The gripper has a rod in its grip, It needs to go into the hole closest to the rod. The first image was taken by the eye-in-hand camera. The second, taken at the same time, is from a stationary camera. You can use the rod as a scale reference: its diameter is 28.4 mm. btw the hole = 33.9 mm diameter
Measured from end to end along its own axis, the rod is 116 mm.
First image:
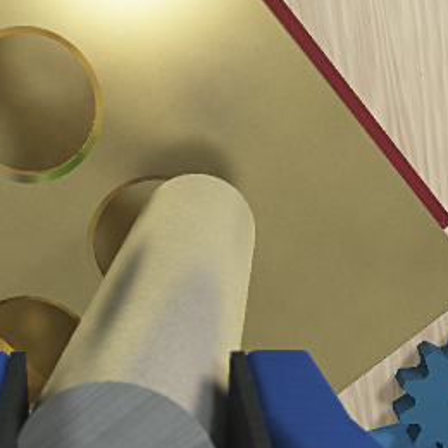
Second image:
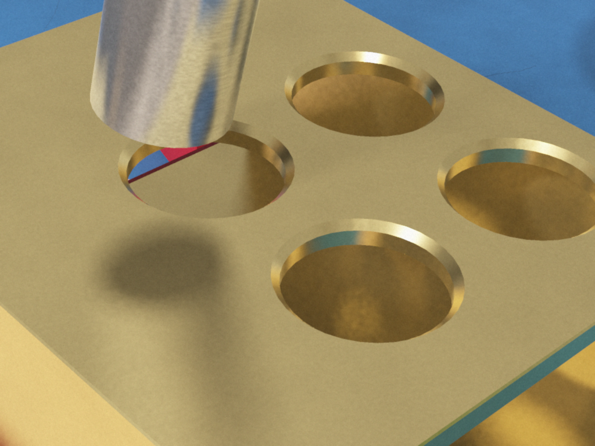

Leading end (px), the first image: [196, 233]
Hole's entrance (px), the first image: [156, 245]
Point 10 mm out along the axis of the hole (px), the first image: [158, 257]
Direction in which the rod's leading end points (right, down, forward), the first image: [0.15, -0.46, 0.87]
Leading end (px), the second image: [162, 105]
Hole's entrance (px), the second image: [206, 165]
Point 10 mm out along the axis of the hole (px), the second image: [207, 125]
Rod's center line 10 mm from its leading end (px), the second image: [170, 62]
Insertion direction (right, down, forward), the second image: [-0.06, 0.79, 0.60]
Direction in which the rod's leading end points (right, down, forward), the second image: [-0.22, 0.78, 0.59]
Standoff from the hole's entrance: 20 mm
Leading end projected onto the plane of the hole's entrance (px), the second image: [162, 189]
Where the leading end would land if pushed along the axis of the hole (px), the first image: [191, 210]
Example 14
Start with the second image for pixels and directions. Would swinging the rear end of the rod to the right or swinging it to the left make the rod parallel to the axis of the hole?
Left
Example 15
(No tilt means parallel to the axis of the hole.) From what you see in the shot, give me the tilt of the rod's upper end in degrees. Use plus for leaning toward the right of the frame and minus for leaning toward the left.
9°
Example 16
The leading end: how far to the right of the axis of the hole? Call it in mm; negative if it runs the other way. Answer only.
-9
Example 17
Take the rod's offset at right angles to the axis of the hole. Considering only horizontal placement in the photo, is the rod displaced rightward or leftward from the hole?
It's displaced leftward.
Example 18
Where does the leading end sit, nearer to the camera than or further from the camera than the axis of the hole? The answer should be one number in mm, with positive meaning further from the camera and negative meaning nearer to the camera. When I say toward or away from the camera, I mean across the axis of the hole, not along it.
-9
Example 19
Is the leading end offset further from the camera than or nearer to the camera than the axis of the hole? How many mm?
9 mm nearer
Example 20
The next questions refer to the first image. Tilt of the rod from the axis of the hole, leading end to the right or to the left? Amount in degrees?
9 degrees right
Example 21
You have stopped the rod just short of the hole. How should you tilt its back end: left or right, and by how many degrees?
Right, 9°
